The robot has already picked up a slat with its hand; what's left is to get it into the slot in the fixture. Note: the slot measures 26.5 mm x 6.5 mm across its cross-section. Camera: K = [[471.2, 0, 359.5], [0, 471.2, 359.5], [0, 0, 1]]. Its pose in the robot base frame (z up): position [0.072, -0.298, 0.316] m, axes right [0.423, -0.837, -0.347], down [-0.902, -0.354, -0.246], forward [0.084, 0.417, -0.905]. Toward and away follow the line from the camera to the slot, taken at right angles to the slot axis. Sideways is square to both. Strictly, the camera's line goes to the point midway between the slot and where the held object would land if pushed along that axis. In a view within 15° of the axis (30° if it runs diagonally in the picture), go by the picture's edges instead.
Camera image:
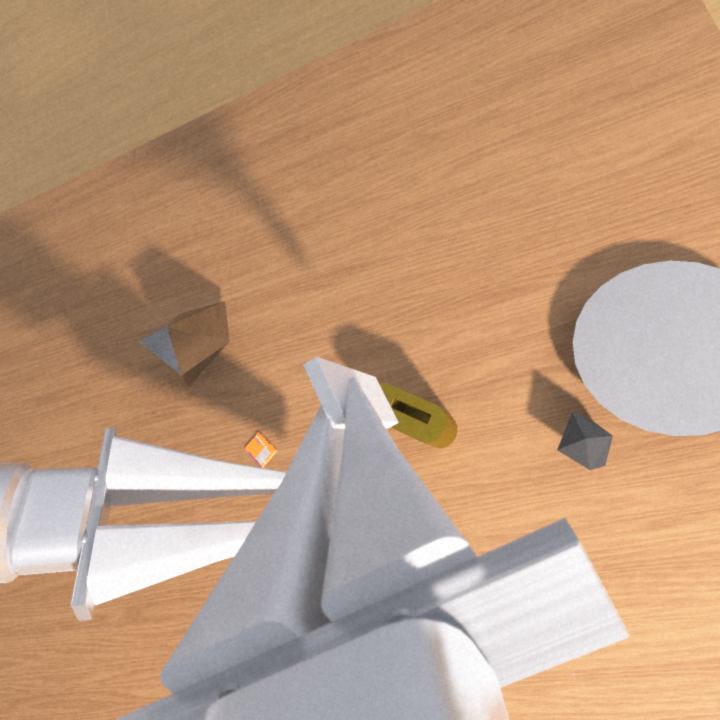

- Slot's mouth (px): [410, 410]
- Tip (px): [381, 402]
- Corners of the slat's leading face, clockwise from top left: [365, 382], [375, 377], [398, 422], [388, 428]
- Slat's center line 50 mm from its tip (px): [348, 396]
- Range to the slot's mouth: 30.0 cm
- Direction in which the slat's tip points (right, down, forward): [0.32, 0.14, 0.94]
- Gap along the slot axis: 59 mm
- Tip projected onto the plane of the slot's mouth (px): [410, 417]
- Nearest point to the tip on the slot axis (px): [381, 393]
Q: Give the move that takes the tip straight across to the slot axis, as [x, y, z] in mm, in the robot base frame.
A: [4.0, 2.0, 0.0]
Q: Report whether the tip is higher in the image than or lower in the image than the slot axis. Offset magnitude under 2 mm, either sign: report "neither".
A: Lower
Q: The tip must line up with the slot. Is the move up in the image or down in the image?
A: Up
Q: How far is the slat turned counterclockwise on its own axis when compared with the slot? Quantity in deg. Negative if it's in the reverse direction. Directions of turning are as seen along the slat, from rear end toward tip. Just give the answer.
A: -39
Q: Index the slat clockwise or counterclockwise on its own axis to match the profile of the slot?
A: Counterclockwise
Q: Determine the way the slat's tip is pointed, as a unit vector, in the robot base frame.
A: [0.09, 0.07, -0.99]
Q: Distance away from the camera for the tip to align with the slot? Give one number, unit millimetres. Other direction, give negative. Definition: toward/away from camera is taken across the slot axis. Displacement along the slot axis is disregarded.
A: 2
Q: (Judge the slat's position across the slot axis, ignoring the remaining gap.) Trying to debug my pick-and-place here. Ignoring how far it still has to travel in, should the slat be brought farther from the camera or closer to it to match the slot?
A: Farther
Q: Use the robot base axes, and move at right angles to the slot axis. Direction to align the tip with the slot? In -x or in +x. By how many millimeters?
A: +x, 4 mm
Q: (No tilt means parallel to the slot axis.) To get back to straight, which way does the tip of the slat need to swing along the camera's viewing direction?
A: Toward the camera
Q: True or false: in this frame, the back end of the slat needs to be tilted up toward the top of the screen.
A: True
